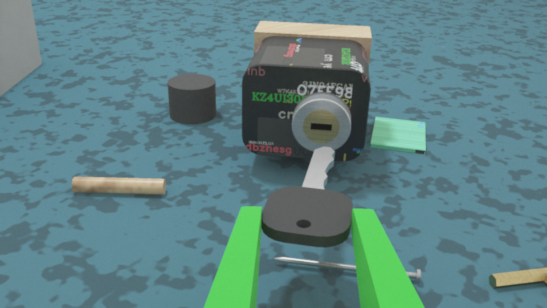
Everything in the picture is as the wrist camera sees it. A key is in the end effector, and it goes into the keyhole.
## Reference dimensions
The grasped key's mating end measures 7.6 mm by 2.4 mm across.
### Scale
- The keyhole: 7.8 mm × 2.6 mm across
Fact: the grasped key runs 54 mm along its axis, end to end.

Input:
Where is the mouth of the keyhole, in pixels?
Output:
(321, 126)

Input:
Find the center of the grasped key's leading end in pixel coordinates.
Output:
(326, 150)

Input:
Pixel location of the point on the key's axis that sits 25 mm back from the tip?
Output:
(316, 185)

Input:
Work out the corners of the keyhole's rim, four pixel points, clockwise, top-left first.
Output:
(310, 122), (332, 124), (331, 130), (310, 129)

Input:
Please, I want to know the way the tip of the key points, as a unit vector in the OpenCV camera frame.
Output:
[0.22, -0.44, 0.87]

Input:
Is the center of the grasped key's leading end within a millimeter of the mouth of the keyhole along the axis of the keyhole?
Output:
No

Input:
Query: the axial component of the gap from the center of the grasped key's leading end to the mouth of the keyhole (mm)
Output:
17.3

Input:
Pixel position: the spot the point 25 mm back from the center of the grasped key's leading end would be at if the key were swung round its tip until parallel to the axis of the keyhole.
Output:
(324, 186)

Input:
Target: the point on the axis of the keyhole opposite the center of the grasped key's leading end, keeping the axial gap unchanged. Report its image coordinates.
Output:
(319, 147)

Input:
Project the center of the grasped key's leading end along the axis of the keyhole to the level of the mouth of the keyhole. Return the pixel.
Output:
(328, 129)

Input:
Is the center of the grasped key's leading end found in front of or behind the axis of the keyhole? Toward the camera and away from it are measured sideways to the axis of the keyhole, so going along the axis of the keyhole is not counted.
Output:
Behind

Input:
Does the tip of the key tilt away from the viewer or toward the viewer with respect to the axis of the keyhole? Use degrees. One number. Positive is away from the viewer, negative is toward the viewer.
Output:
0

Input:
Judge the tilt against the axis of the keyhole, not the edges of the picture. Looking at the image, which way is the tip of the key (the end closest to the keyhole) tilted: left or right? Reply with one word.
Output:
right

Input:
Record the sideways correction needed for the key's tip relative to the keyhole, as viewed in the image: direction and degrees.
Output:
Left, 6°

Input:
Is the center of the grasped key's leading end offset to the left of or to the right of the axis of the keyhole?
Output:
Right

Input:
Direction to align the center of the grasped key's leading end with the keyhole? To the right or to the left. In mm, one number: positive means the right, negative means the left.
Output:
-2.6
